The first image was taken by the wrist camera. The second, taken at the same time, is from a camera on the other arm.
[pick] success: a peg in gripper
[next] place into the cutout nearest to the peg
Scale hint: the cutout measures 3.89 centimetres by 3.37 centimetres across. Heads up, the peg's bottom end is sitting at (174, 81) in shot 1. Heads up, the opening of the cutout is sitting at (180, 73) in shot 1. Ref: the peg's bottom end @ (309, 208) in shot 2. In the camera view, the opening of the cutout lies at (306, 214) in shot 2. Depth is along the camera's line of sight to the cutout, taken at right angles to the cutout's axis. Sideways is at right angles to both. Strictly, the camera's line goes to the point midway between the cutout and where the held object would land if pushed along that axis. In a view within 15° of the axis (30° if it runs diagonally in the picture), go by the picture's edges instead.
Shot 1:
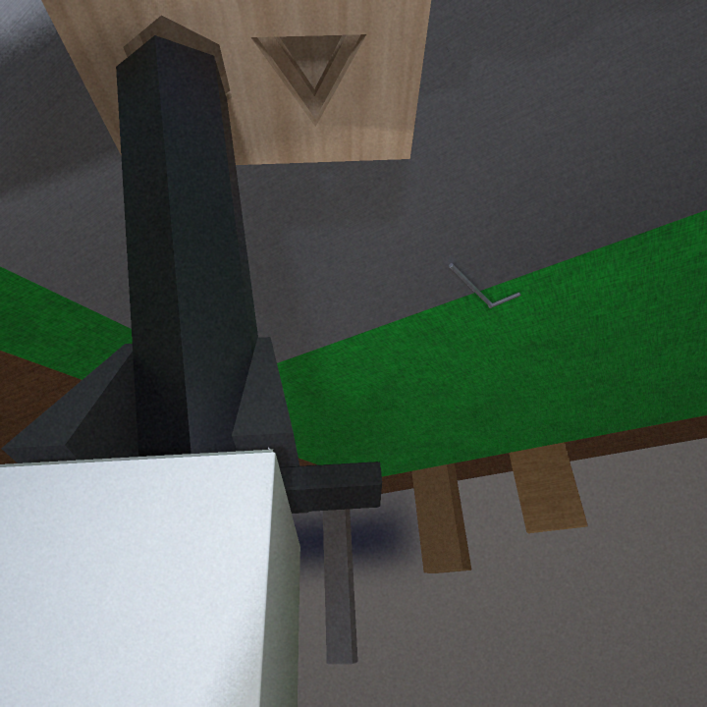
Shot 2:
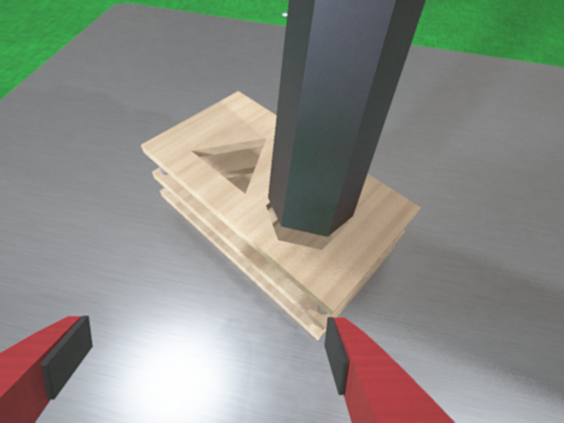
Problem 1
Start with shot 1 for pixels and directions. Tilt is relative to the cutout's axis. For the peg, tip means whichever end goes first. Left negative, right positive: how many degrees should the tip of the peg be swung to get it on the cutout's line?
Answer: 12°

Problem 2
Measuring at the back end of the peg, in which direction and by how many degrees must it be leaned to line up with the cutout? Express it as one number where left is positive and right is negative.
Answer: +12°

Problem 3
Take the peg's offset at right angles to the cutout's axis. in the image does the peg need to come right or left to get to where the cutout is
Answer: right

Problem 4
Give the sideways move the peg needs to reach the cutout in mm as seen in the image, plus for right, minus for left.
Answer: +1.3 mm

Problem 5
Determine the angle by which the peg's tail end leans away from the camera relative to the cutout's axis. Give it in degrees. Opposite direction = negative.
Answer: 9

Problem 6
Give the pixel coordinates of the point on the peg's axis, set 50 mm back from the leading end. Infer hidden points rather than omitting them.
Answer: (186, 200)

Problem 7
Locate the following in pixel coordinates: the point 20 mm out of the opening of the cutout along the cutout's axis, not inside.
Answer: (173, 107)

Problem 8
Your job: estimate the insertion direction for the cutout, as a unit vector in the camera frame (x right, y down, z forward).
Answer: [-0.06, -0.88, 0.47]

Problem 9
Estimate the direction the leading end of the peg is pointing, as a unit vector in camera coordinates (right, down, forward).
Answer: [-0.18, -0.95, 0.25]

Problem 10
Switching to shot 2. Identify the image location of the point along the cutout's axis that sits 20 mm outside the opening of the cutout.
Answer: (312, 185)

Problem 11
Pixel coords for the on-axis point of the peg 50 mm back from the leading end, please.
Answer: (333, 96)

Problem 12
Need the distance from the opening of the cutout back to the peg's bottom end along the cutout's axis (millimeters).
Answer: 5.6 mm

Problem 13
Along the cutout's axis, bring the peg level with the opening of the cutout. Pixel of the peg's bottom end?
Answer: (308, 216)

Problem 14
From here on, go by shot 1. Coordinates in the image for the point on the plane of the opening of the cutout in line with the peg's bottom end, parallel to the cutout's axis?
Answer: (176, 72)
